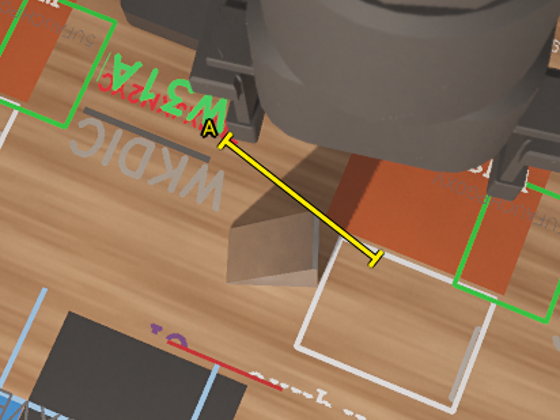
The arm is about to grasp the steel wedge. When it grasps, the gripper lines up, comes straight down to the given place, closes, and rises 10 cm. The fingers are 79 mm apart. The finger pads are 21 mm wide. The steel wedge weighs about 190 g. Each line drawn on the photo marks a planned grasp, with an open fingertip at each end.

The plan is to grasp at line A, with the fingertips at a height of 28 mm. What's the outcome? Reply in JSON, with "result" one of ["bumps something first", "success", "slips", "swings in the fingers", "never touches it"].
{"result": "slips"}
